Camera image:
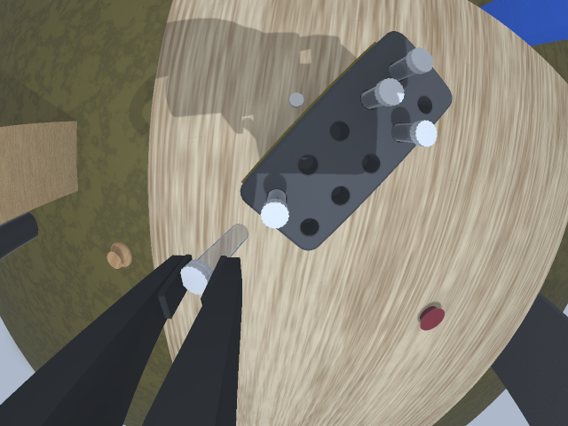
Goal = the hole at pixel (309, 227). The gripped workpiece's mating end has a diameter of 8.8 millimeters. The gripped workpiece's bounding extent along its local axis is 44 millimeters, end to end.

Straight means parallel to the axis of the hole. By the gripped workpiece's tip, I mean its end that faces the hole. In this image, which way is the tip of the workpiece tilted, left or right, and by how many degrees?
Right, 11 degrees
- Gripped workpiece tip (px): (240, 231)
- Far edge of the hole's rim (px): (308, 236)
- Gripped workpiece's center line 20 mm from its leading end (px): (223, 249)
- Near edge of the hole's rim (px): (310, 218)
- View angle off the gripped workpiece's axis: 31 deg
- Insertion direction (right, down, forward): [0.00, -0.31, 0.95]
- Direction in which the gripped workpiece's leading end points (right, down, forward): [0.20, -0.30, 0.93]
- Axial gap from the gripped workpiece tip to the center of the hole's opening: 7.3 mm
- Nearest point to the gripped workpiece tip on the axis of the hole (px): (311, 233)
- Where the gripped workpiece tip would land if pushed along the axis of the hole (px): (242, 226)
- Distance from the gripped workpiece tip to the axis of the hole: 33.6 mm
